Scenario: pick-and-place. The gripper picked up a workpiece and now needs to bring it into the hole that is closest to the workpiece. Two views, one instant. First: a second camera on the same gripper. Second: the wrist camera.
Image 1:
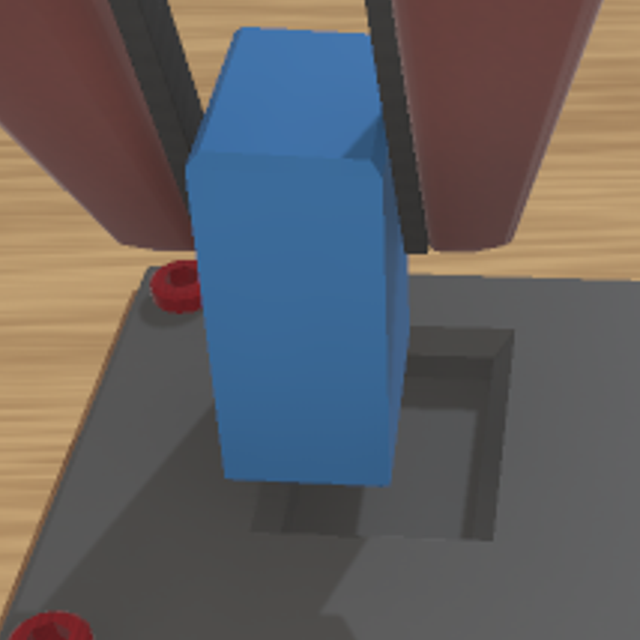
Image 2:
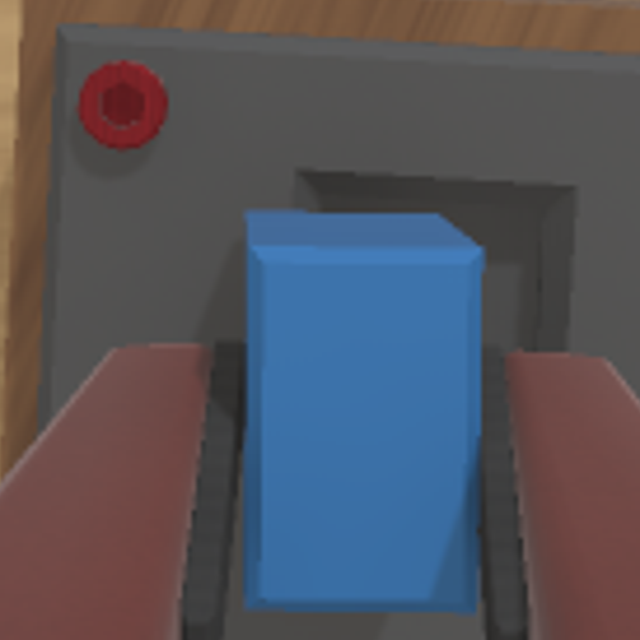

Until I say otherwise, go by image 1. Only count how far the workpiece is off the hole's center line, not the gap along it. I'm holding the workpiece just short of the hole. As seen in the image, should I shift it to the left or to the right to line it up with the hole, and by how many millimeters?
To the right, 5.9 mm

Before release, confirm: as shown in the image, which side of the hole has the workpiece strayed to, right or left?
Left

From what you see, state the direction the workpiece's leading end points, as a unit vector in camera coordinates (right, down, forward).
[-0.06, 0.72, 0.69]

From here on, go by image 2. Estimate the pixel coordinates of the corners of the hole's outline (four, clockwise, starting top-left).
(320, 197), (548, 211), (527, 542), (301, 526)

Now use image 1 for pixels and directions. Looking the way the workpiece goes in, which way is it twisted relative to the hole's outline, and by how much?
Counterclockwise, 2°

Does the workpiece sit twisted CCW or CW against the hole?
It sits twisted 2° CCW.

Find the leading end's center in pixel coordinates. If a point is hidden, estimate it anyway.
(323, 409)

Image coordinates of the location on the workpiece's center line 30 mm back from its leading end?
(303, 100)

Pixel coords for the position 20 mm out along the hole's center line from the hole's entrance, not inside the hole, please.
(372, 237)

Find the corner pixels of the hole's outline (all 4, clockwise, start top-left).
(322, 335), (493, 341), (471, 523), (277, 516)

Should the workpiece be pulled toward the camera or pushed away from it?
pulled

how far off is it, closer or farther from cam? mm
farther, 1.8 mm

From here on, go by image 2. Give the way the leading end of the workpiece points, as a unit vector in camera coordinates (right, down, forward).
[0.01, -0.02, 1.00]

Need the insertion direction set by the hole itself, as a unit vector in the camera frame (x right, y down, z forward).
[0.07, -0.07, 1.00]

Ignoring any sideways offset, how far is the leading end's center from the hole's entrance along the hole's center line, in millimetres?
1.0 mm

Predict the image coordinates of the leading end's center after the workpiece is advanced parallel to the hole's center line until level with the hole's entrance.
(339, 358)

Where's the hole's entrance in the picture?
(423, 370)

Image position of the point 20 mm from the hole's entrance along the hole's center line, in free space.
(432, 428)

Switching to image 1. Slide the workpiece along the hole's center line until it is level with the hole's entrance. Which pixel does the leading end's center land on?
(324, 417)

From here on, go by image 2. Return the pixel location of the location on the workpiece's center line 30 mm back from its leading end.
(363, 430)

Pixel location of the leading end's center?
(339, 361)

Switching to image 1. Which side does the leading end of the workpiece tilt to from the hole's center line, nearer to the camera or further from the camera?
nearer

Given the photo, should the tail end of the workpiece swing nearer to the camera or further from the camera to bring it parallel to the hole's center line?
nearer

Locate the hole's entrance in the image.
(391, 423)

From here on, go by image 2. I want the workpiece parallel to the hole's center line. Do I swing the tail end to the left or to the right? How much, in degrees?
left, 3 degrees

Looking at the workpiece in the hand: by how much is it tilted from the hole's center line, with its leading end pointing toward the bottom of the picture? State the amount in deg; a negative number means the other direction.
+3
